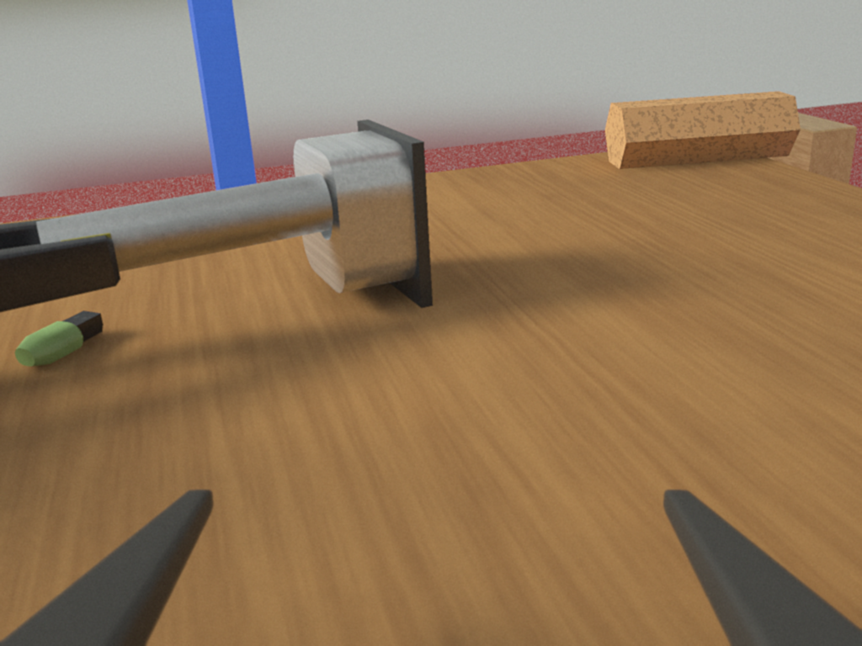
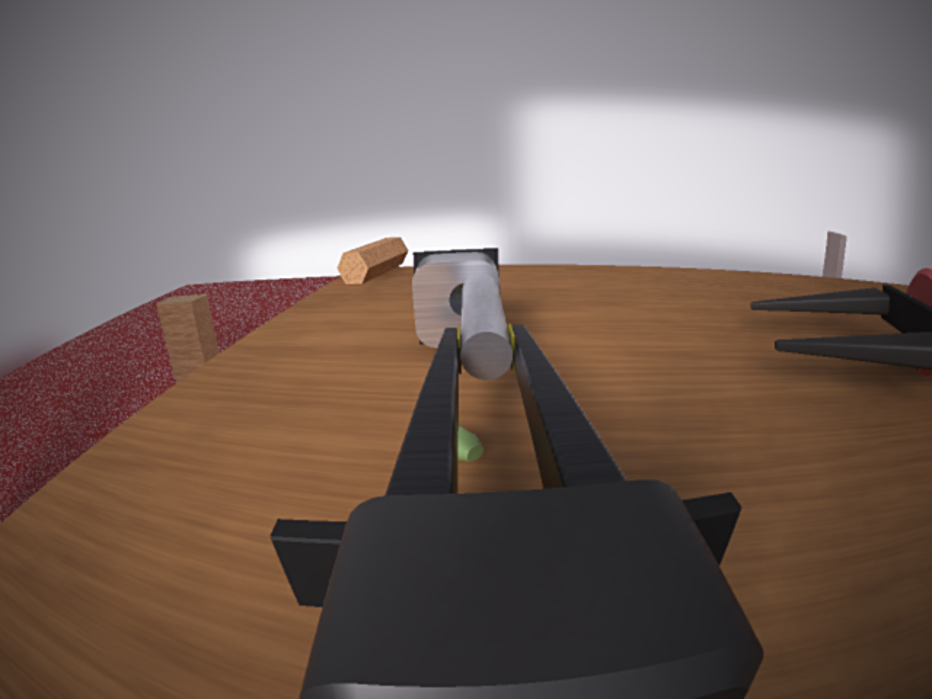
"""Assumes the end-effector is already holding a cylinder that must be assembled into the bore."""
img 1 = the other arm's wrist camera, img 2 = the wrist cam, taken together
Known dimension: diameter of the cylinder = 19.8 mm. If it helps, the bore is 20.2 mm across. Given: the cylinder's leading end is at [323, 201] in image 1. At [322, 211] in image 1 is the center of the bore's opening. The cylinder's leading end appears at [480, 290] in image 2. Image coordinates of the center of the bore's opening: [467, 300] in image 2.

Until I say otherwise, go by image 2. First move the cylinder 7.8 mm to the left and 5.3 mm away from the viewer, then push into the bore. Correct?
Yes. It's already straight, so go ahead.
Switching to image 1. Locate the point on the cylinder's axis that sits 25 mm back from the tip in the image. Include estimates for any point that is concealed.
[251, 215]
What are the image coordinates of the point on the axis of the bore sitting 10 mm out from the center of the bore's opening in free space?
[295, 216]
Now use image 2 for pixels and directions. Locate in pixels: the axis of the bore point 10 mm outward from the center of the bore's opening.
[467, 305]
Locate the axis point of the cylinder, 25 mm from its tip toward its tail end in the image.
[481, 304]
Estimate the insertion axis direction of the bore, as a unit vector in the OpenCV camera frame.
[-0.01, -0.37, 0.93]
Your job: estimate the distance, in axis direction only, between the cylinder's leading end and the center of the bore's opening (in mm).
1.7 mm
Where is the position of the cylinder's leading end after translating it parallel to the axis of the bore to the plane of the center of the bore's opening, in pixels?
[480, 289]
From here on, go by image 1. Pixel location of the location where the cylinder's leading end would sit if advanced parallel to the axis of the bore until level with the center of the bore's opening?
[327, 201]
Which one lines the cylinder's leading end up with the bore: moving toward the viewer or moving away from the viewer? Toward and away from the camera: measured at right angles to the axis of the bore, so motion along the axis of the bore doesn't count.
Away
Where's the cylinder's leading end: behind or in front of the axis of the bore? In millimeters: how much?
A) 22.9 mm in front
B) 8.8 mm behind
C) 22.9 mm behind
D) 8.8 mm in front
D
